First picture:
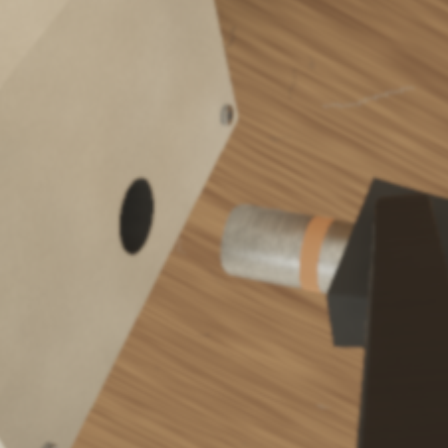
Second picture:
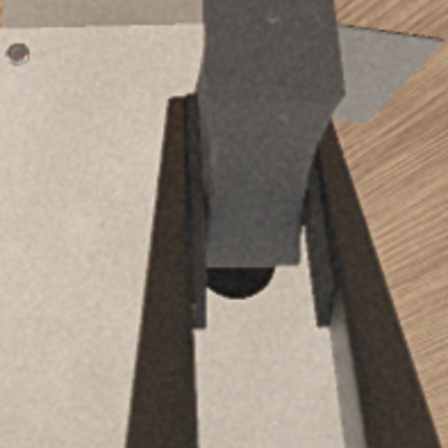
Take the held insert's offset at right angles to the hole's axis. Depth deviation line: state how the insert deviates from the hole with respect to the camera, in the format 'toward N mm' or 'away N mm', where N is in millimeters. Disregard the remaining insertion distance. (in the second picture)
toward 1.5 mm

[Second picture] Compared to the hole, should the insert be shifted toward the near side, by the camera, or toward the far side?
Toward the far side, 1.5 mm.

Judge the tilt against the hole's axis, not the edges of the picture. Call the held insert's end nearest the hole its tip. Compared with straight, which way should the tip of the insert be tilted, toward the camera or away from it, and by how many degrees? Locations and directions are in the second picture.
Toward the camera, 2°

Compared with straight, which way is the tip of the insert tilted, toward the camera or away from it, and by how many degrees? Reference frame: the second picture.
Away from the camera, 2°

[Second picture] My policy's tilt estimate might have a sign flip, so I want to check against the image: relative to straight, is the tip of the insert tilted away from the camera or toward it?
The tip is tilted away from the camera.
